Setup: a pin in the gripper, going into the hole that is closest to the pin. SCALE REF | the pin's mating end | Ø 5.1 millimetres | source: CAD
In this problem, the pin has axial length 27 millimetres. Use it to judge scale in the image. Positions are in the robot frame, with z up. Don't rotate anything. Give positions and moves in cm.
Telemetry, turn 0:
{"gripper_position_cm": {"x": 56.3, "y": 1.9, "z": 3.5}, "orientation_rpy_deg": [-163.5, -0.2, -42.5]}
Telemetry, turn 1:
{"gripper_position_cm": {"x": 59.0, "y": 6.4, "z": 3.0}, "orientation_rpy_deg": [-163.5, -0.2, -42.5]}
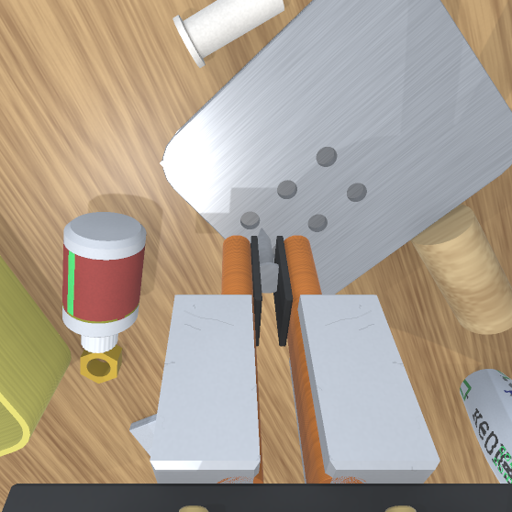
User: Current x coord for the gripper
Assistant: 59.0
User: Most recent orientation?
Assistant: [-163.5, -0.2, -42.5]
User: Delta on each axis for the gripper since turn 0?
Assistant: {"x": 2.7, "y": 4.5, "z": -0.5}
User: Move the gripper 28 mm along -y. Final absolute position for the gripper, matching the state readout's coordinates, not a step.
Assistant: {"x": 59.0, "y": 3.6, "z": 3.0}
